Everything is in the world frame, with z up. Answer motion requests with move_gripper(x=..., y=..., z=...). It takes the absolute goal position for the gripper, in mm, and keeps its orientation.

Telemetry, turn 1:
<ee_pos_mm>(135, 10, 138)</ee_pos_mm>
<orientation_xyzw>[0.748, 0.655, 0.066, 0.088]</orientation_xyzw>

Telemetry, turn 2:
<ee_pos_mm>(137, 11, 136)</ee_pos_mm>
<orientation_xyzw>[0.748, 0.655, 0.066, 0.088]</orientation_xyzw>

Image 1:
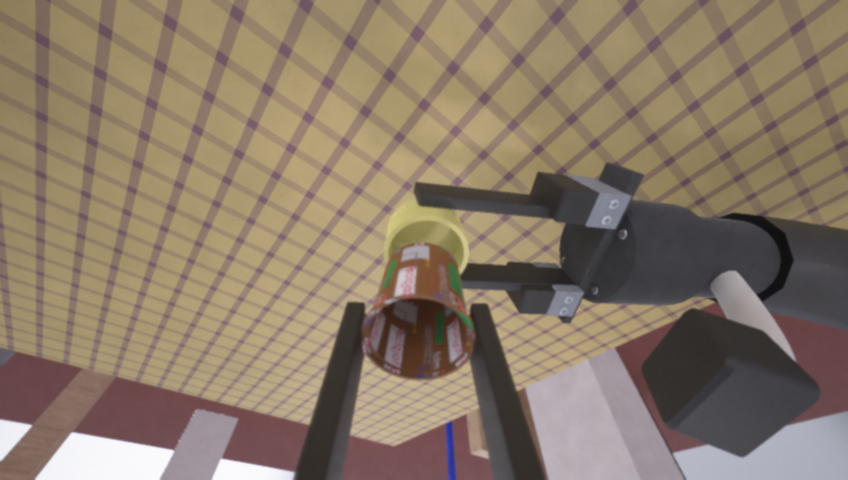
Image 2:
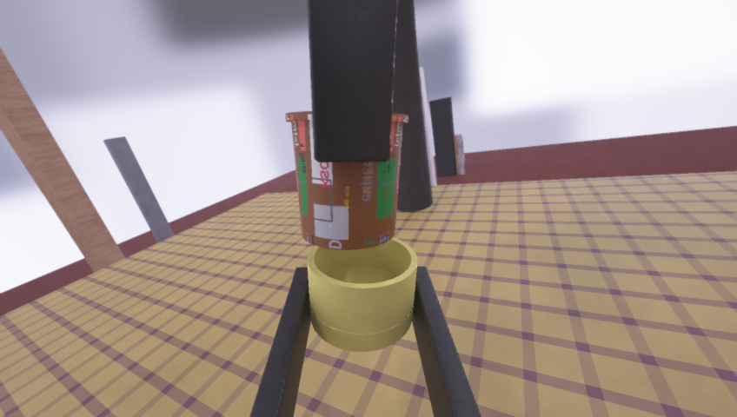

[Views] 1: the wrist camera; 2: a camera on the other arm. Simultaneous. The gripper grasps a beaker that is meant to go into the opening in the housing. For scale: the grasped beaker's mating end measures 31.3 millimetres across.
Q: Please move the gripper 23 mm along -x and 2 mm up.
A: move_gripper(x=114, y=11, z=138)
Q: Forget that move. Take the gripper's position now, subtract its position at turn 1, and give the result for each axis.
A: (2, 1, -2)
